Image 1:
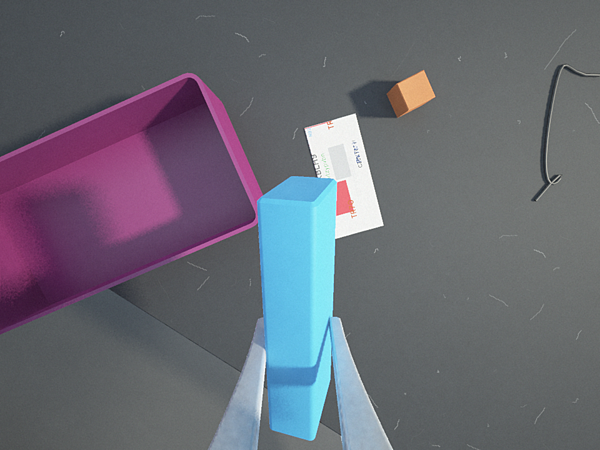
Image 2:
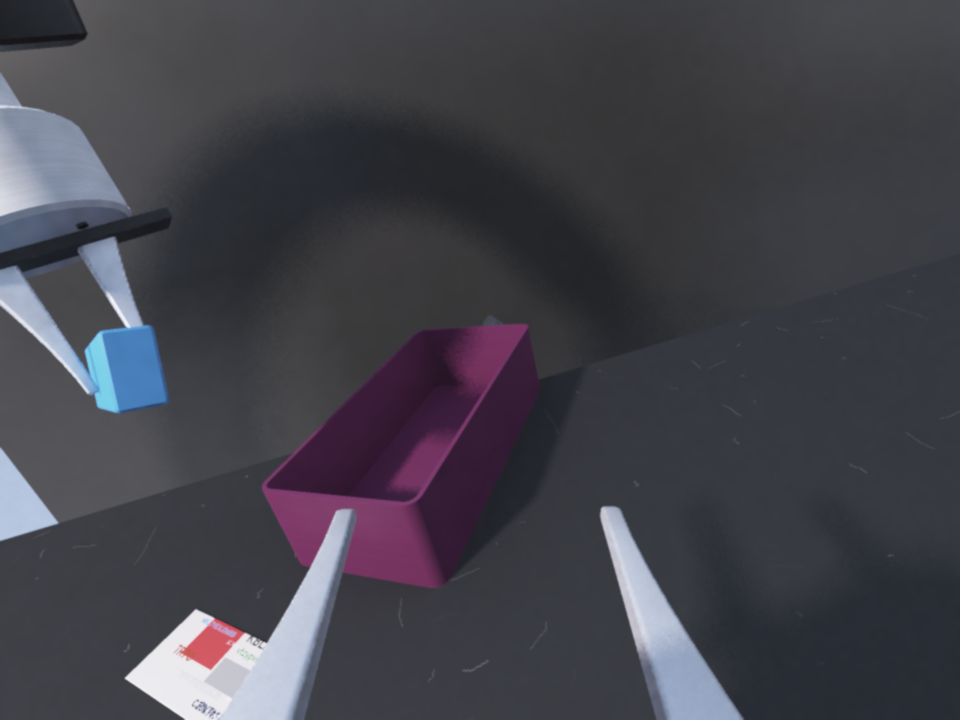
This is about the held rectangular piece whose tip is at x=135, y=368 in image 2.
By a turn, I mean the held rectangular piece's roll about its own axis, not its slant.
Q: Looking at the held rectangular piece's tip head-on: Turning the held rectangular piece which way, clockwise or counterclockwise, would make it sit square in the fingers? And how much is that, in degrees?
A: Counterclockwise, 17 degrees
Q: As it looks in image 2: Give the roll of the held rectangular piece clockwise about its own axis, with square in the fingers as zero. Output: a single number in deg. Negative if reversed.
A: 17
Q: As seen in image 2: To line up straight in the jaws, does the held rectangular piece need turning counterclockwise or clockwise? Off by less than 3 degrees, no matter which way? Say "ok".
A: Counterclockwise
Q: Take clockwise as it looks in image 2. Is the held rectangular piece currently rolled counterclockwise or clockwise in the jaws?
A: Clockwise
